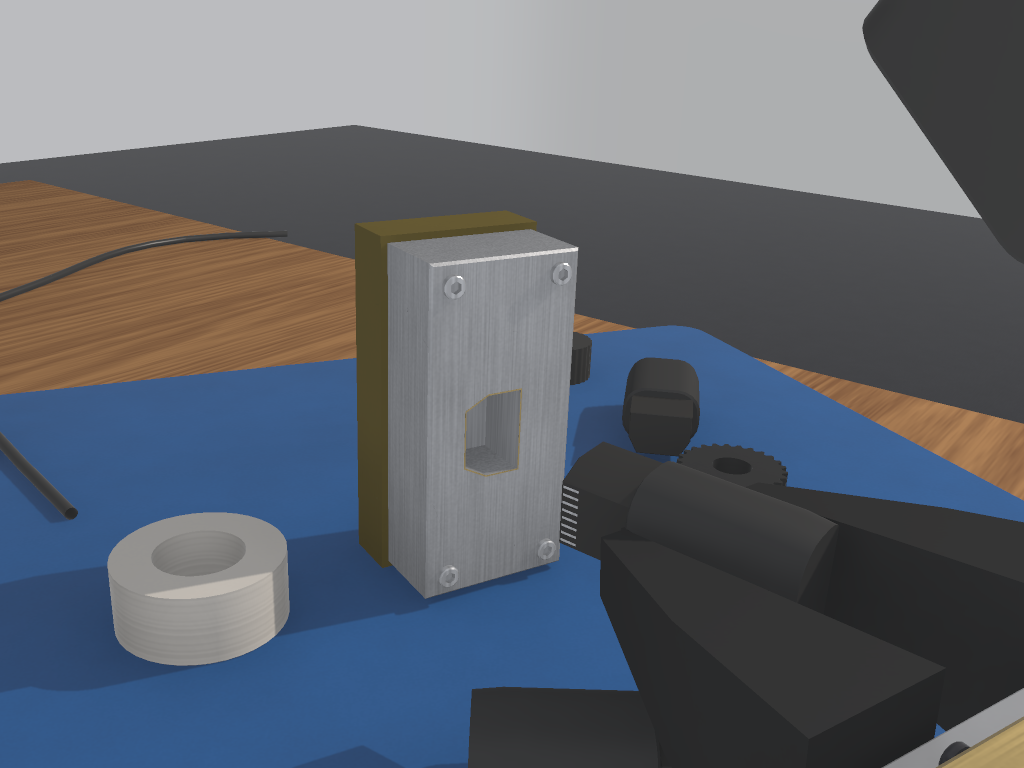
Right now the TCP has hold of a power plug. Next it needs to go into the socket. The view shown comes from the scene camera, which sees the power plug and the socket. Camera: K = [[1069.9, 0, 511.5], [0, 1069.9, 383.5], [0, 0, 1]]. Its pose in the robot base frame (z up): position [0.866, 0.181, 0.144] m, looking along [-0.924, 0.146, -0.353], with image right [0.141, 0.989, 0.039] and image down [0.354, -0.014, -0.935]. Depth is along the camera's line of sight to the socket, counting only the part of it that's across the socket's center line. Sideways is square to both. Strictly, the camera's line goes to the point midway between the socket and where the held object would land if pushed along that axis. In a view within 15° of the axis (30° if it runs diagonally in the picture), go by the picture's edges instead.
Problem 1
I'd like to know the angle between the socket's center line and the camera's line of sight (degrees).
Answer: 39°
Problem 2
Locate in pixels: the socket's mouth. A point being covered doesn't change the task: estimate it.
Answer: (492, 435)
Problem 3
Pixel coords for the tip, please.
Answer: (580, 497)
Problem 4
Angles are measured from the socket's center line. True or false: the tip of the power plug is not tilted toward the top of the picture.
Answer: True
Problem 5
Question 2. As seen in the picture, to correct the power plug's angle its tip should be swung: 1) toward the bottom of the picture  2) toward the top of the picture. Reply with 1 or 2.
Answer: 2
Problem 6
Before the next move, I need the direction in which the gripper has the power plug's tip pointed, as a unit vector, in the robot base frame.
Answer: [-0.71, -0.71, 0.04]
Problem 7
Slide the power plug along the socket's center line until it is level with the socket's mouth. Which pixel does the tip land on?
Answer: (465, 417)
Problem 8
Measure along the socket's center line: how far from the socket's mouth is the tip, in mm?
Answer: 46 mm
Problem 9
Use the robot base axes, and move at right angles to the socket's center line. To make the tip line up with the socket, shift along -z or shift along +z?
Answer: -z
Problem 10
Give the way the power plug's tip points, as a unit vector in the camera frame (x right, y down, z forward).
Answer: [-0.80, -0.28, 0.54]
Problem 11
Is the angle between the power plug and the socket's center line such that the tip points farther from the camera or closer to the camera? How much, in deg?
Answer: closer, 18°
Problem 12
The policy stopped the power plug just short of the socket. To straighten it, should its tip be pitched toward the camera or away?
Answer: Its tip should be pitched away from the camera.
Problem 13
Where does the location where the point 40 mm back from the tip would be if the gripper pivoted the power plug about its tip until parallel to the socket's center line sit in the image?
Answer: (715, 592)
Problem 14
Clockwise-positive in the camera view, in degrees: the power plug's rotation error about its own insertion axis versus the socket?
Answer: -4°
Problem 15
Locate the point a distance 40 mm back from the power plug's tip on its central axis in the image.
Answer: (765, 572)
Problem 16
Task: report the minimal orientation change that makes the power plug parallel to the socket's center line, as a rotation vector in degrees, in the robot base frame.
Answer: [1, -2, -21]
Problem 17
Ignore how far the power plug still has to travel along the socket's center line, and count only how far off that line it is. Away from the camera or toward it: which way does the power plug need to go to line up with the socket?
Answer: away
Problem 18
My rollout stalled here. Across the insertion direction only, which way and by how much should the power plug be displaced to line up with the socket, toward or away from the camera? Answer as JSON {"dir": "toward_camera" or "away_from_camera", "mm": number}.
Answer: {"dir": "away_from_camera", "mm": 10}
